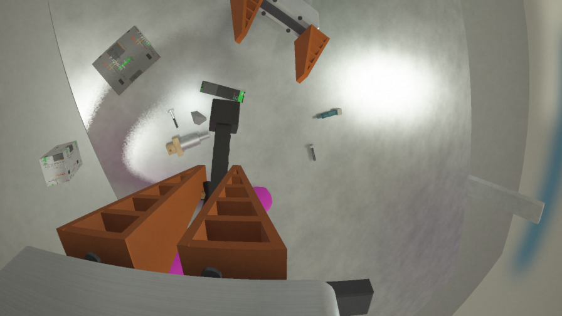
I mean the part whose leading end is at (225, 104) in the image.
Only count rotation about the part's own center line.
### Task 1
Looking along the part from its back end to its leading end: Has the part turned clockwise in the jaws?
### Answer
yes
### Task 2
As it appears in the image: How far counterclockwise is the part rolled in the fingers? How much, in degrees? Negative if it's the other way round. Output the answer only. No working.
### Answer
-15
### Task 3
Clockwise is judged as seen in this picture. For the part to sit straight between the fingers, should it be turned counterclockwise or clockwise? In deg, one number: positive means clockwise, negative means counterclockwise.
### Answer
-15
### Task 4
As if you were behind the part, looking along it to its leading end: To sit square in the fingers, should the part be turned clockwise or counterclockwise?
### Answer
counterclockwise
